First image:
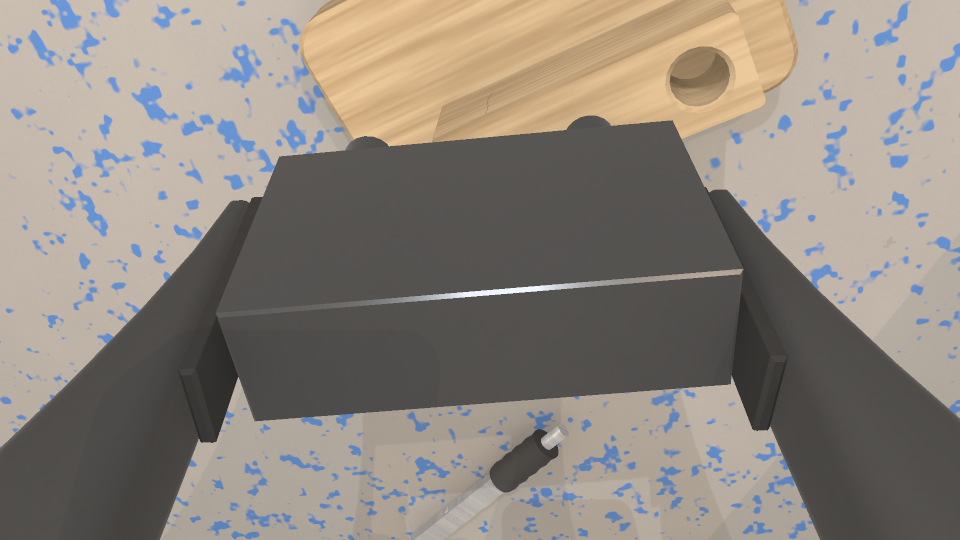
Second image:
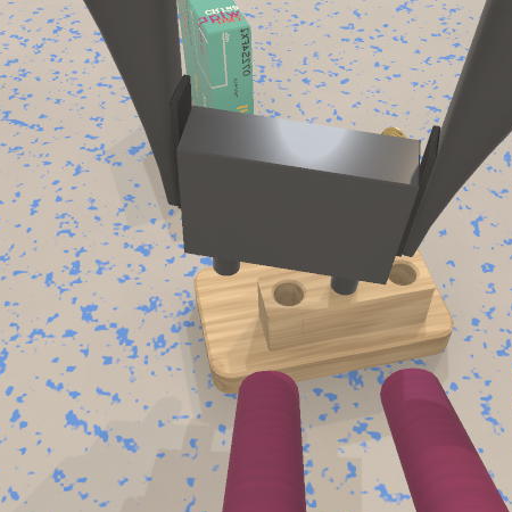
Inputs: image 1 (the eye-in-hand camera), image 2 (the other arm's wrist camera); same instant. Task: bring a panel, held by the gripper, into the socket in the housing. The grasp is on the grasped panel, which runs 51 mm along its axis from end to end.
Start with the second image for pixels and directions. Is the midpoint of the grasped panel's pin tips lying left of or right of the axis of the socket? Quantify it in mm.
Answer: 19 mm left

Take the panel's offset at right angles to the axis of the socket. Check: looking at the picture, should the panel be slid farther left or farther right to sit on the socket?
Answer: Farther right

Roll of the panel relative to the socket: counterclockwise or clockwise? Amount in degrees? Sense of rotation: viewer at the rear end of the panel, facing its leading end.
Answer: 21 degrees clockwise

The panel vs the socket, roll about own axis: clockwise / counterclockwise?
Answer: Clockwise

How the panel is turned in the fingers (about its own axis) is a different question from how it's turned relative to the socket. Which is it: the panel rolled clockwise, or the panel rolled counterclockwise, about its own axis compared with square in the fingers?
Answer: Counterclockwise

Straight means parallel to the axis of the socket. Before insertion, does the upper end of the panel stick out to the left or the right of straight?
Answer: right

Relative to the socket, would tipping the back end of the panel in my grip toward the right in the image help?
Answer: No

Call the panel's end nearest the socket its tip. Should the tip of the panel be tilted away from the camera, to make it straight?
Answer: No
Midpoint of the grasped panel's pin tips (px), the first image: (478, 147)
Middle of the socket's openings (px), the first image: (592, 125)
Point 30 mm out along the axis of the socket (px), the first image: (602, 215)
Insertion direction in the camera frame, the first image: [0.07, -0.54, 0.84]
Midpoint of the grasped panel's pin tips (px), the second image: (284, 275)
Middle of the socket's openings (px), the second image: (346, 282)
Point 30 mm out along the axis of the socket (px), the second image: (355, 210)
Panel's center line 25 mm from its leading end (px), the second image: (292, 219)
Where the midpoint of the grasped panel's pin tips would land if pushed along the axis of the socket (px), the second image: (284, 280)
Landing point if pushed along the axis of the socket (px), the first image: (479, 142)

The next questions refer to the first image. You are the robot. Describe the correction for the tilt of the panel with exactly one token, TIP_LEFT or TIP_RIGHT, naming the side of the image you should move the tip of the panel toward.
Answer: TIP_RIGHT

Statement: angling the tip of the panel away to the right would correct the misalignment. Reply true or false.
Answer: true

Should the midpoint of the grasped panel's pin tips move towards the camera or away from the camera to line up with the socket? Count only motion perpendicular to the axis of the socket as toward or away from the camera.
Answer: Towards

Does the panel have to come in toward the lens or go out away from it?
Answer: in
